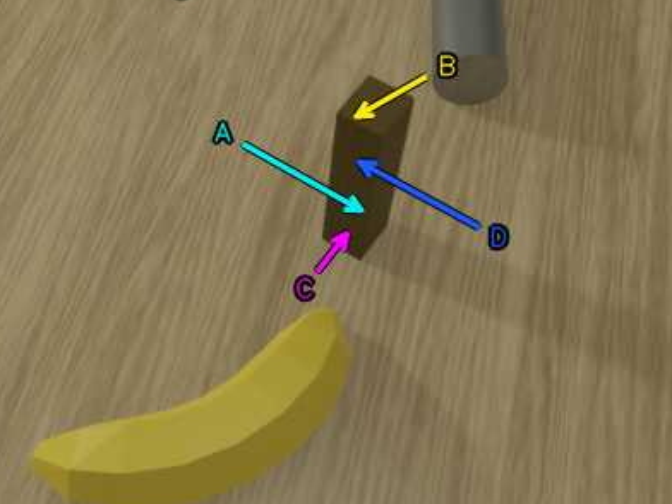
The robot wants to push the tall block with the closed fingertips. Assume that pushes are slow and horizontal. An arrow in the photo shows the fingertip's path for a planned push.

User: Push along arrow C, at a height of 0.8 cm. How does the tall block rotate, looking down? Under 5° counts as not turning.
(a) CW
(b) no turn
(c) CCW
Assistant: b
